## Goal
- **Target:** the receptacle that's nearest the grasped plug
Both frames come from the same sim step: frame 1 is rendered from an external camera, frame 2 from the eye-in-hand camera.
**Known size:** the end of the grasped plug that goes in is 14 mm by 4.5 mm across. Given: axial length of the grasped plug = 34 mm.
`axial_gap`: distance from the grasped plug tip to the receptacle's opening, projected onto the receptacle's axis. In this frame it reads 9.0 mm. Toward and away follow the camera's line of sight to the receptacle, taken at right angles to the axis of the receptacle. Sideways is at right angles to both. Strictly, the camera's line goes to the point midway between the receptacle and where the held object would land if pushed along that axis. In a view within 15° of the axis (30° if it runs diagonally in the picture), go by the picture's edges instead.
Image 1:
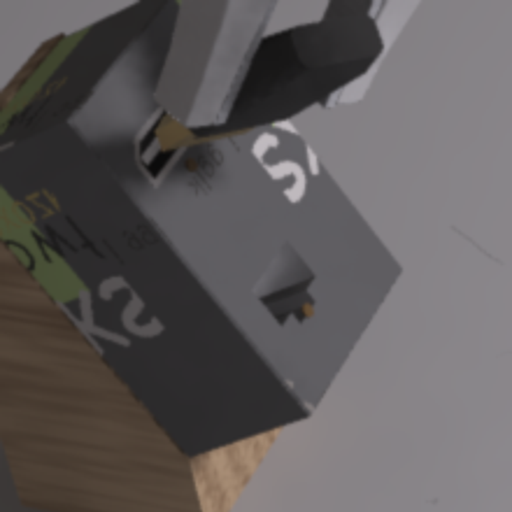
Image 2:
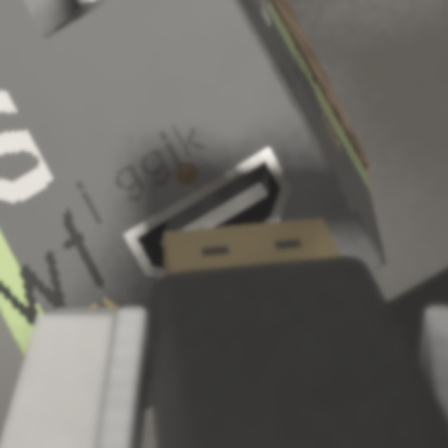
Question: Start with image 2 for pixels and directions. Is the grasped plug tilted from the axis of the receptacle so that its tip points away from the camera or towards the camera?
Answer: towards
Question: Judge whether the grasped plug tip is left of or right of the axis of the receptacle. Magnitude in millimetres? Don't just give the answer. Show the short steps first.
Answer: Tip at (244, 249), receptacle at (213, 221)
Gap along the axis ≈ 9.0 mm
Pushed straight in, it lands at (248, 208)
Its miss has a component of 32.3 px right
Scale that way ≈ 10.28 px/mm
Offset = 32.3 / 10.28 = 3.1 mm
=> right, 3.1 mm
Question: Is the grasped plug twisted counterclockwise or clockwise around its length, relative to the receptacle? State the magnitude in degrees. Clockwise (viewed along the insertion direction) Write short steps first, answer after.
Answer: Across its tip, its midline runs from (164, 257) to (321, 242)
Matched to the receptacle, that would run from (174, 297) to (311, 203)
So it's rolled about 30° clockwise
=> clockwise, 30°
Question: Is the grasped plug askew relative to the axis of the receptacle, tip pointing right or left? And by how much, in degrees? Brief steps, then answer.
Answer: Tip at (244, 249)
20 mm back along its center line: (288, 397)
If it were straight, that would be at (231, 384)
The difference has a component of 58.0 px right
At about 14.92 px/mm, that's 58.0 / 14.92 = 3.9 mm
Its rear end leans asin(3.9 / 20) = 11° that way, so its tip points left
=> left, 11°
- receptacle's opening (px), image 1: (166, 135)
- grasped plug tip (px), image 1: (197, 127)
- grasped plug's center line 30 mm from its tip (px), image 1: (321, 50)
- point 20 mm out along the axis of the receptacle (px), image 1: (268, 90)
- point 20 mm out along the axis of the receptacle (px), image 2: (194, 332)
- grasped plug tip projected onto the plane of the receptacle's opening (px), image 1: (152, 147)
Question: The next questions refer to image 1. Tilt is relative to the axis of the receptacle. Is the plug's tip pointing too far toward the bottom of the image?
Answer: Yes
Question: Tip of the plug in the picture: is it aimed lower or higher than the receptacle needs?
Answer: lower
